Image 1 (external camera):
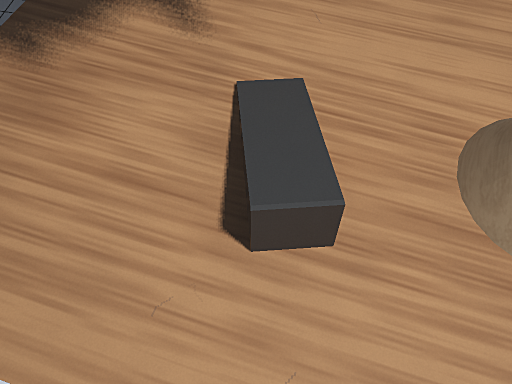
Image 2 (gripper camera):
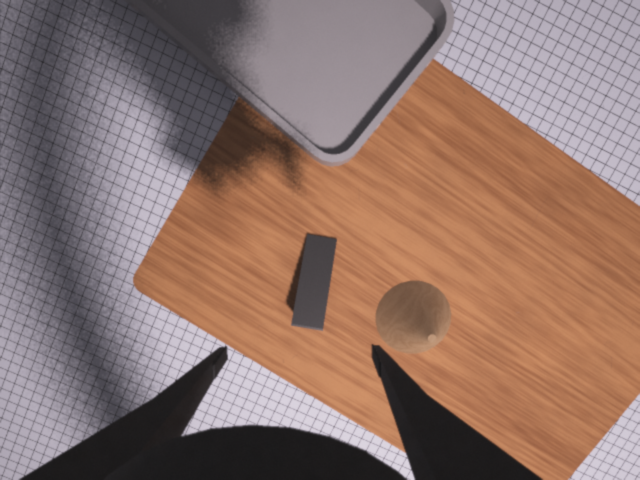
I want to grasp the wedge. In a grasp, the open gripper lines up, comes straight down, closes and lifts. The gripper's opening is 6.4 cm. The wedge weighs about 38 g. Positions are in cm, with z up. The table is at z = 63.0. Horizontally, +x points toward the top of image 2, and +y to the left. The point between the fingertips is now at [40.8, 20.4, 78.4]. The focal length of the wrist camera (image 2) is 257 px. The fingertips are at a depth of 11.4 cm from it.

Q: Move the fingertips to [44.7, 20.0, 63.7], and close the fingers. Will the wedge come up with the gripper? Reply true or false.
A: false

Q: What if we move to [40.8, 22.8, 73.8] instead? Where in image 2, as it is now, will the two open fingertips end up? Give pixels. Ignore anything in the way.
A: [216, 312] and [319, 311]

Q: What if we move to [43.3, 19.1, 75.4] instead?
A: [268, 280] and [385, 278]

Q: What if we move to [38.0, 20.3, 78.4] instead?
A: [232, 411] and [372, 409]

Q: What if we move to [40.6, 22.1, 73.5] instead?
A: [229, 314] and [329, 313]

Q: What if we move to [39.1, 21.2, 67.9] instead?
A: [263, 305] and [338, 304]

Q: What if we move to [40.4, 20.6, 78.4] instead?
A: [224, 361] and [367, 359]

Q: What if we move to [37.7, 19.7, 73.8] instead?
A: [267, 359] and [368, 358]

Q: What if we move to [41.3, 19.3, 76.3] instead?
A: [263, 321] and [385, 320]
